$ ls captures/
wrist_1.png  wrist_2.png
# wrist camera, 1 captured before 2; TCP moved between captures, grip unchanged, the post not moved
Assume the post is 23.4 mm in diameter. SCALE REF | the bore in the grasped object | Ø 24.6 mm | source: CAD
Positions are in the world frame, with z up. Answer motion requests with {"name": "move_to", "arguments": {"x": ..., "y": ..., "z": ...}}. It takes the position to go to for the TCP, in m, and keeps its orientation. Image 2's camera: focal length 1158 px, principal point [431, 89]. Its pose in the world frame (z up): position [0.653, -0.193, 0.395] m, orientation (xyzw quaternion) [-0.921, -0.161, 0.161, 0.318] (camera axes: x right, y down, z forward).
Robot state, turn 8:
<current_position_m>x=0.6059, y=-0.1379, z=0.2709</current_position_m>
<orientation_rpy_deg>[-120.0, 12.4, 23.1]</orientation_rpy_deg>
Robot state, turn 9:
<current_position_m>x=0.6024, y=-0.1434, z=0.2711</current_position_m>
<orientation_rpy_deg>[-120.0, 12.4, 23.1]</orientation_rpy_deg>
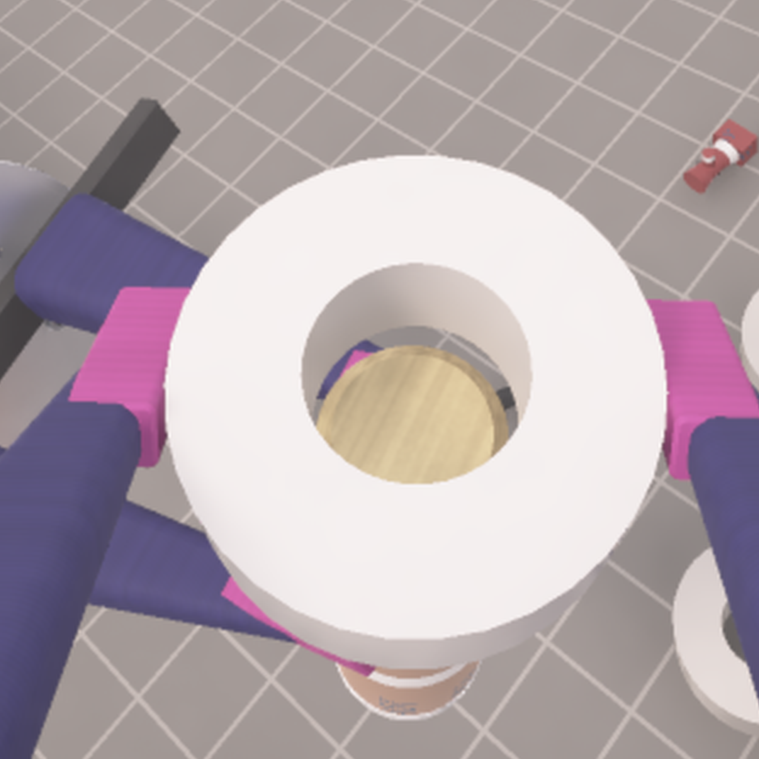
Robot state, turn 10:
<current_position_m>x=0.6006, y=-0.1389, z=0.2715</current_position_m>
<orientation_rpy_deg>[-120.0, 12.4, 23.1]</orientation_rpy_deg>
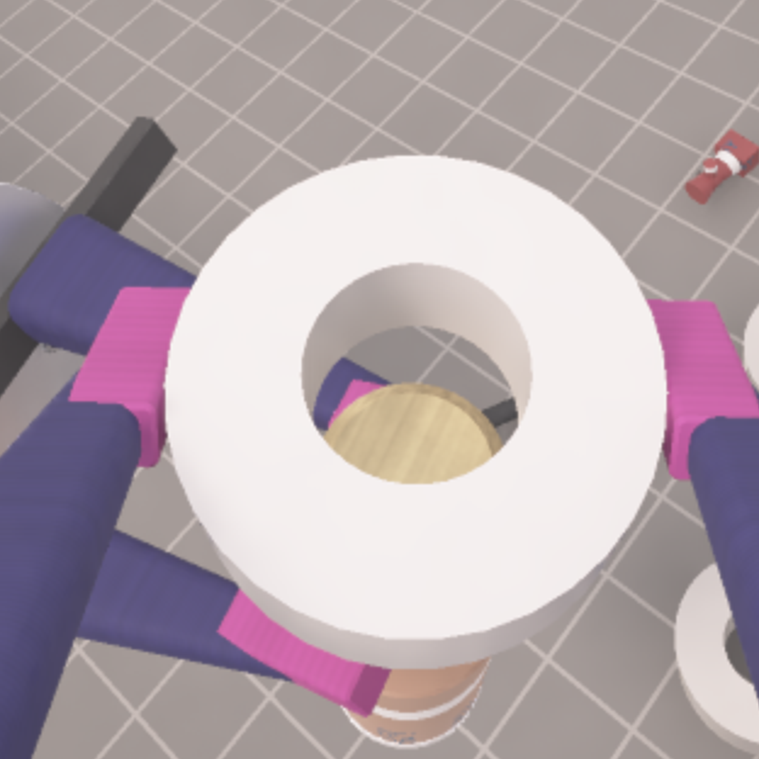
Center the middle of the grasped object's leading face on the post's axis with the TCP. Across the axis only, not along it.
{"name": "move_to", "arguments": {"x": 0.6024, "y": -0.1441, "z": 0.2711}}
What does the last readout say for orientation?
[-120.0, 12.4, 23.1]
